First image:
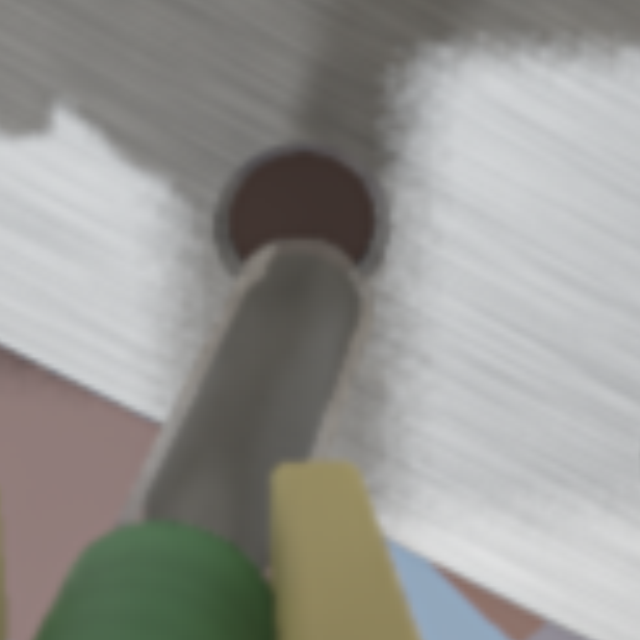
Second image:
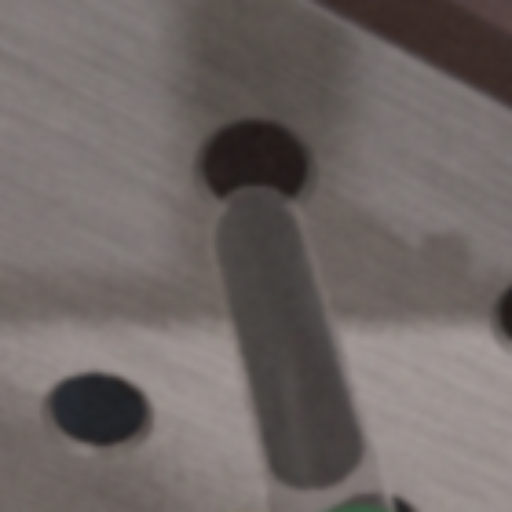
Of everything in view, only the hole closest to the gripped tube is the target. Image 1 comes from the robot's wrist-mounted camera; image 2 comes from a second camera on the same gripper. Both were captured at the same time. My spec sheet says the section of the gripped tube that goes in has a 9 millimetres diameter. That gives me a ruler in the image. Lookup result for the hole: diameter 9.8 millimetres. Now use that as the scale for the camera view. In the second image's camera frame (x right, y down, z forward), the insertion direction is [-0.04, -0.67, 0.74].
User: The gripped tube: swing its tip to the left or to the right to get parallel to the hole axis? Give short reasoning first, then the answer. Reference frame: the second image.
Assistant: Tip at (253, 224)
30 mm back along its center line: (313, 444)
If it were straight, that would be at (250, 441)
The difference has a component of 63.7 px to the right
At about 13.0 px/mm, that's 63.7 / 13.0 = 4.9 mm
Its tail end leans asin(4.9 / 30) = 9° that way, so its tip points to the left
Answer: Right
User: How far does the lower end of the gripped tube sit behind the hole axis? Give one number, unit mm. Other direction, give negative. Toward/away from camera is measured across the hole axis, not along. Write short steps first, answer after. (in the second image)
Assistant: The second image: tip at (253, 224), hole at (255, 174)
The first image: tip at (305, 301), hole at (302, 227)
Let g be the gap along the axis, d the offset away from the second image's camera, and s the offset to the right in the second image
s ≈ -0.1 mm
In the second image it looks 4.5 mm out along the axis: 0.53 g + 0.85 d = 4.5
In the first image it looks 4.6 mm out along the axis: 0.35 g - 0.94 d - 0.06 s = 4.6
Solving: g = 10.2 mm, d = -1.1 mm
Answer: -1.1
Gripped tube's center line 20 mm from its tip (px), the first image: (251, 429)
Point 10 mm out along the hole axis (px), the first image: (304, 284)
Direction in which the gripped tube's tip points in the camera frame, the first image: [0.23, -0.45, 0.86]
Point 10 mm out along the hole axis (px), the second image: (254, 233)
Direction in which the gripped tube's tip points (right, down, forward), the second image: [-0.20, -0.67, 0.71]
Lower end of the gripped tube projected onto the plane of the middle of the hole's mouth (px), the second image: (254, 164)
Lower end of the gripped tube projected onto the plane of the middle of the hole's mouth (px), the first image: (303, 242)
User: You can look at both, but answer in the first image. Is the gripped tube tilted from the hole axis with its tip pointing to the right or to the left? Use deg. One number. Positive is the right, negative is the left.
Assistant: 9
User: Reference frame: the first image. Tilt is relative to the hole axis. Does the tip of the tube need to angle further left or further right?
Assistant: Further left
